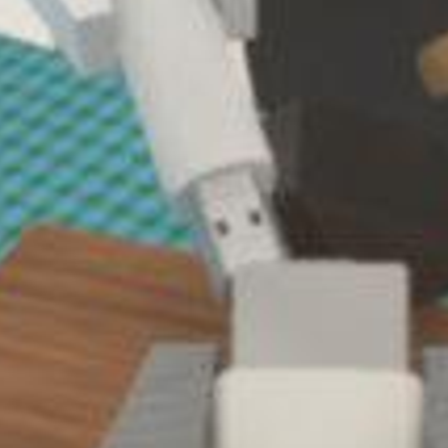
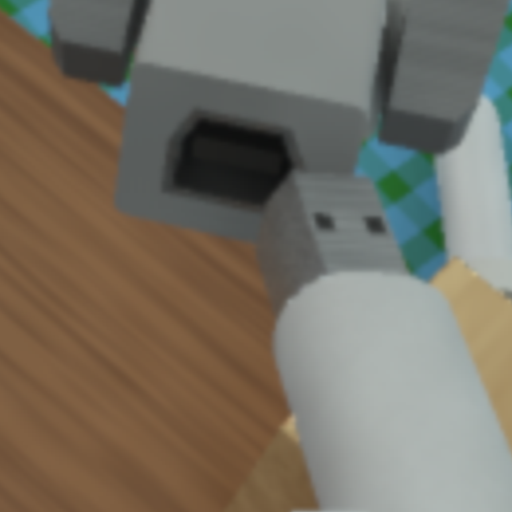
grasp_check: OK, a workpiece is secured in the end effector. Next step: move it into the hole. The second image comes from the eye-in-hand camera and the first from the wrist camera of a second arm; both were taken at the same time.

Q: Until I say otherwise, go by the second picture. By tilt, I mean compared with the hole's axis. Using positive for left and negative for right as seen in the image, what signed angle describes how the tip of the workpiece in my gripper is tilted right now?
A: 19°

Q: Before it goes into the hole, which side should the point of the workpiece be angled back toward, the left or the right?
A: It should be angled back toward the right.

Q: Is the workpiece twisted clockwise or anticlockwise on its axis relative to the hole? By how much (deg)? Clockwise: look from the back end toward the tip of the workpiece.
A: Clockwise, 4°

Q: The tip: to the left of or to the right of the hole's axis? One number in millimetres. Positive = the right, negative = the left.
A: +6.5

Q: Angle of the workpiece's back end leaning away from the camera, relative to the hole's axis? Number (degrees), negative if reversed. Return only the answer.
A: -9

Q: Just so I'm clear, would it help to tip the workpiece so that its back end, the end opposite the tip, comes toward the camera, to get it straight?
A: No
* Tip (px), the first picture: [257, 287]
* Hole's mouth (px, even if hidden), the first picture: [320, 314]
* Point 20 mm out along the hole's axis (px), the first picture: [324, 167]
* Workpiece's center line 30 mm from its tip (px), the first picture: [177, 60]
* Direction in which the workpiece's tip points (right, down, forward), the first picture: [0.30, 0.87, -0.39]
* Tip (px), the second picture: [319, 212]
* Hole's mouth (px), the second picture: [234, 162]
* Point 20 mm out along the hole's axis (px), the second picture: [186, 370]
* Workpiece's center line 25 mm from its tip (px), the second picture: [411, 472]
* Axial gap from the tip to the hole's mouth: 3.2 mm
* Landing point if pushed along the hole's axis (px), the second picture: [324, 181]
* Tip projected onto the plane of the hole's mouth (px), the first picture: [256, 312]
